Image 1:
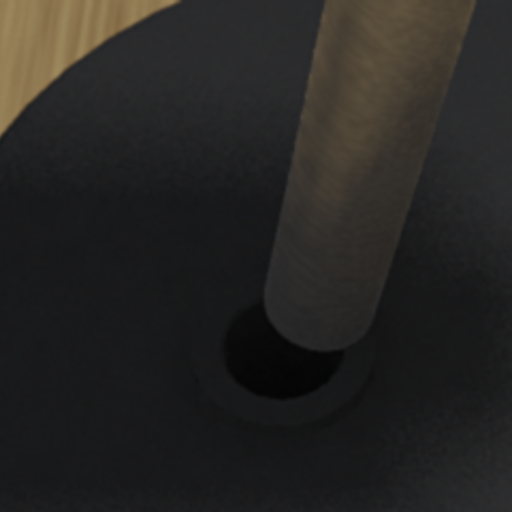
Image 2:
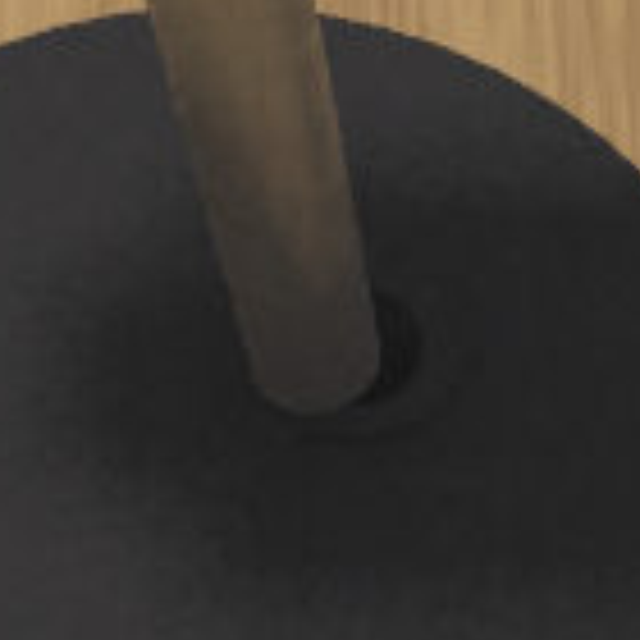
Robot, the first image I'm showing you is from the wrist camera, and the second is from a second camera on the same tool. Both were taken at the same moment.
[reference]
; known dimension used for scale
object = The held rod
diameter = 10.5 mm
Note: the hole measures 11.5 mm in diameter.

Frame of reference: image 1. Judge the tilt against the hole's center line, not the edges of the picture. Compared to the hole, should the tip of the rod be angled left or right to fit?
Right.
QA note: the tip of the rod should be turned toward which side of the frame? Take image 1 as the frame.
Right
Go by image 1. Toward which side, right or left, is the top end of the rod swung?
right
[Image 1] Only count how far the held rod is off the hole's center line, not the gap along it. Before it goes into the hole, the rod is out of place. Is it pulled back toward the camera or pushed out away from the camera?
Pushed out
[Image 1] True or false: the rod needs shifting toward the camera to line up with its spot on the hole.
True
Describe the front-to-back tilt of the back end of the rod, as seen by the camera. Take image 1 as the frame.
Leaning toward the camera
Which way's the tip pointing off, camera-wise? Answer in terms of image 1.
Away from the camera.
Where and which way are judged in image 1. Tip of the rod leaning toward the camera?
No
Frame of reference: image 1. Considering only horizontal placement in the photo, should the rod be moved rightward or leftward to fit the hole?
It should be moved leftward.
